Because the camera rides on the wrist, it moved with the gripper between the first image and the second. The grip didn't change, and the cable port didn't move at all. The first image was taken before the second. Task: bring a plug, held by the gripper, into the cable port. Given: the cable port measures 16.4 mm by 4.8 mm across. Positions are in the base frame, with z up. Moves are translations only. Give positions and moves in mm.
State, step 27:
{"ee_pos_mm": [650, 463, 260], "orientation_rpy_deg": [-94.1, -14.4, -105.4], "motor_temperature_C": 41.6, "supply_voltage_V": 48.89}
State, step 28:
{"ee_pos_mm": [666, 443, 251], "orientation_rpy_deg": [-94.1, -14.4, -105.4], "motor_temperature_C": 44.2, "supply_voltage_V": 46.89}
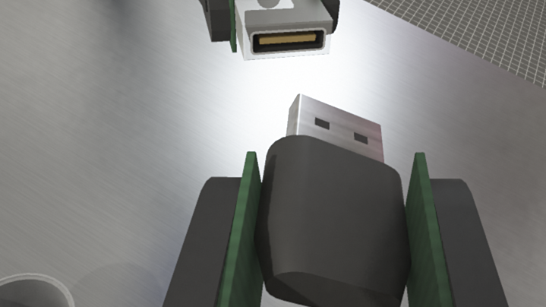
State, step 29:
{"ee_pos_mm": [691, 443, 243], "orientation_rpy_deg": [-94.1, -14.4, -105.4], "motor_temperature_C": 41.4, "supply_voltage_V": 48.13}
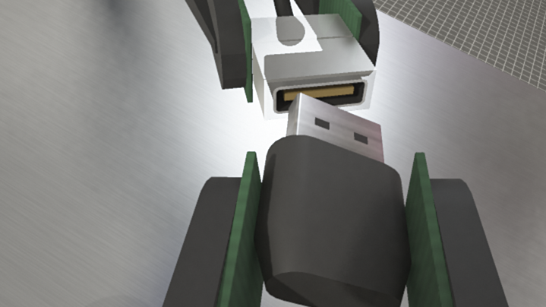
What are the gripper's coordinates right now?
[691, 443, 243]
